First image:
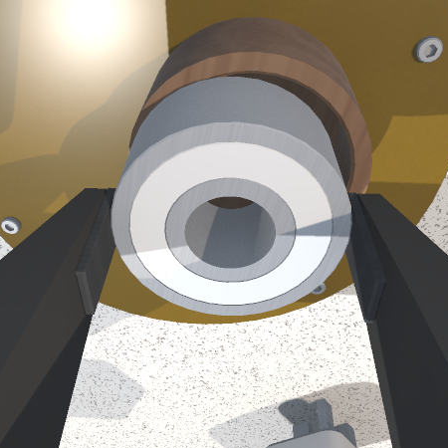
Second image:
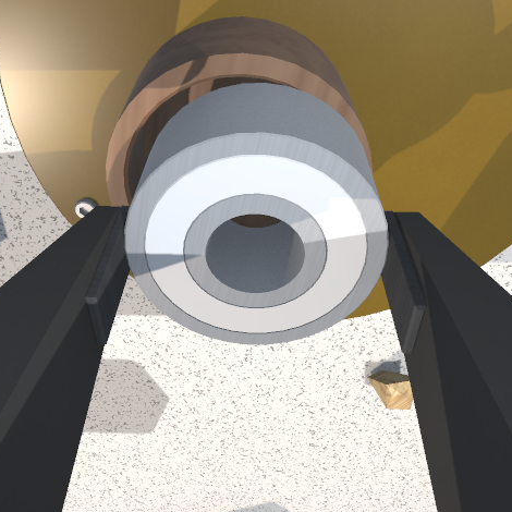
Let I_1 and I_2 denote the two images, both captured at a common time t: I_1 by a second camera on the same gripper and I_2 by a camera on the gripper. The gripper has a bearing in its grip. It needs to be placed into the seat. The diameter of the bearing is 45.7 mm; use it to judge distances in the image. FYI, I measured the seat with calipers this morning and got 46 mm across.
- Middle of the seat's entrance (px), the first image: [247, 175]
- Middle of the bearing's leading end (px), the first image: [231, 177]
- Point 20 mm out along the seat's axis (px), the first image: [245, 228]
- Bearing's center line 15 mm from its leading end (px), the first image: [230, 215]
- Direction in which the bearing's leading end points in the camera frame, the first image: [0.04, -0.62, 0.79]
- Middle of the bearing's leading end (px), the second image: [256, 193]
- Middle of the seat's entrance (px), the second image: [238, 188]
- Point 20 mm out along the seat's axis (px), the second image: [237, 246]
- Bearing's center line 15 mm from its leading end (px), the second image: [255, 235]
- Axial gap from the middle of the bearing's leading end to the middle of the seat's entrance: 1.4 mm
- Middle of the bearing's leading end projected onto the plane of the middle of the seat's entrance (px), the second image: [256, 189]
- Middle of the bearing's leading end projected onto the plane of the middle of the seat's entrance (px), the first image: [231, 173]

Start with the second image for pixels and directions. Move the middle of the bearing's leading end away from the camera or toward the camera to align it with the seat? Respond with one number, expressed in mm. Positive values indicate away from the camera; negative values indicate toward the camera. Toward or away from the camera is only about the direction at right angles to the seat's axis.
-0.2

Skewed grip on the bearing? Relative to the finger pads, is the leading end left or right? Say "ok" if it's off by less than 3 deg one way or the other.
ok

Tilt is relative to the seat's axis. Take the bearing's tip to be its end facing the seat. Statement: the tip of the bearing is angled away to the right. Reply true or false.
true

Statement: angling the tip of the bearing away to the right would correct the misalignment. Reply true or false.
false
